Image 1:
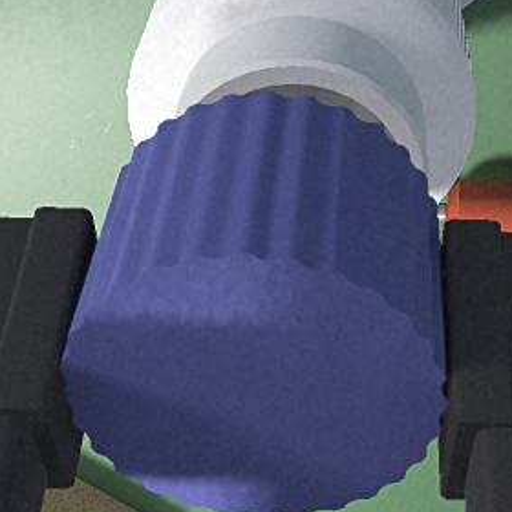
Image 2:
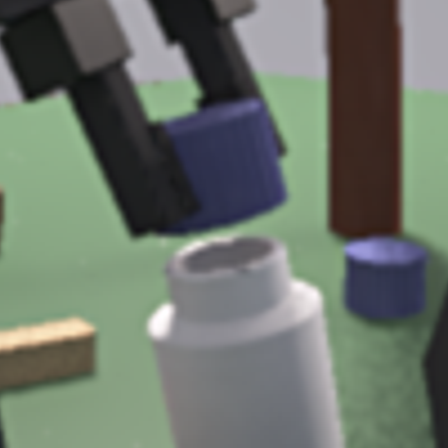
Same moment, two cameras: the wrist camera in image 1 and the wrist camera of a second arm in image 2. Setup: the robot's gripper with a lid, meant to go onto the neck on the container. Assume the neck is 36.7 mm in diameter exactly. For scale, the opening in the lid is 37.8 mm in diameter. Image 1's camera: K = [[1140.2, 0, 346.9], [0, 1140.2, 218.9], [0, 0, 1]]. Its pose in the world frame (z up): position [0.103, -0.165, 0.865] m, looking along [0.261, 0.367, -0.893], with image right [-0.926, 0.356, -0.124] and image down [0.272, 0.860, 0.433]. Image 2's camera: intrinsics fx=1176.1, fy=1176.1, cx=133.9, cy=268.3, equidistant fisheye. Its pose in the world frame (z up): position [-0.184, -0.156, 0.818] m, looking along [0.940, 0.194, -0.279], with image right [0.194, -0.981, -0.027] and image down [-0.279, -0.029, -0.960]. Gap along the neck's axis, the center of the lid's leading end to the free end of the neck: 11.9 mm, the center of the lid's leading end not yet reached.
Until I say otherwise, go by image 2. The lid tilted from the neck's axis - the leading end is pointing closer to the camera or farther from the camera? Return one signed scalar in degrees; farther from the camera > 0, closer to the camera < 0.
-4

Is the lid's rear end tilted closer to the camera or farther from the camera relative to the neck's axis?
Farther

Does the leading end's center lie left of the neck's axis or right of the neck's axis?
Right

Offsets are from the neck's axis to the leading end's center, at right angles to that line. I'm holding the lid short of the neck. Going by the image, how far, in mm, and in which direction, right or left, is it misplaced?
1 mm, right

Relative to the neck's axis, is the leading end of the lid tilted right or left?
Right

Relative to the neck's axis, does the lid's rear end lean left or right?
Left

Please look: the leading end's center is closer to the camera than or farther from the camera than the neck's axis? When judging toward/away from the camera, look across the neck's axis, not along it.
Farther

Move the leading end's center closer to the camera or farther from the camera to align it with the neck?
Closer
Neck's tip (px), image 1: (296,182)
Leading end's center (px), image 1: (276,229)
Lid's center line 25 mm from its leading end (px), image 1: (257,372)
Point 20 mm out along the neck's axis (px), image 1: (288,268)
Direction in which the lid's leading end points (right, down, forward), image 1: [0.03, -0.63, 0.78]
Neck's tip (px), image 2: (223,254)
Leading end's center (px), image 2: (220,214)
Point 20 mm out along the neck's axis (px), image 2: (211,190)
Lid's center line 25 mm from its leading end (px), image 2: (198,132)
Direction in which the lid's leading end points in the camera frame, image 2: [0.26, 0.94, 0.23]
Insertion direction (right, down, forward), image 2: [0.20, 0.93, 0.30]
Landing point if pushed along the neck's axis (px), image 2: (227,252)
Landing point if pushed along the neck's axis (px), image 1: (281,180)
